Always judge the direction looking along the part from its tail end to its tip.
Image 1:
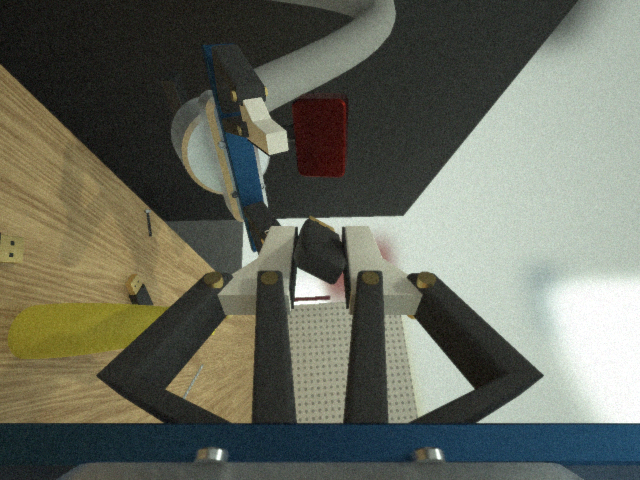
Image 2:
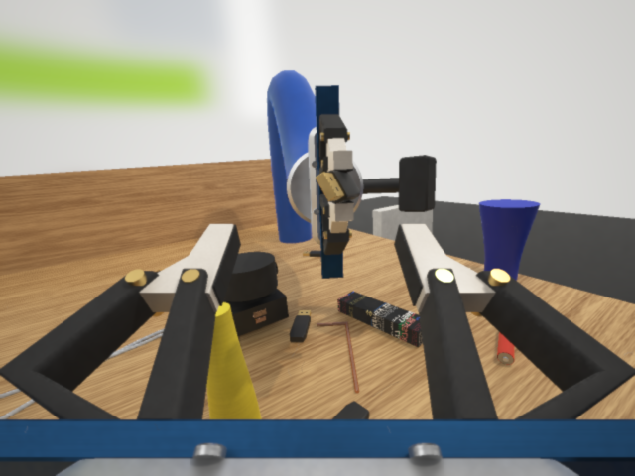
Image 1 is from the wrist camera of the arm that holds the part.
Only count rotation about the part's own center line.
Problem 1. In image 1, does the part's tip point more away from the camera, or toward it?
Away
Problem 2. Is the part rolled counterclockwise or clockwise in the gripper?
Clockwise
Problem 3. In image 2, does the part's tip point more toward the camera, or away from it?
Toward
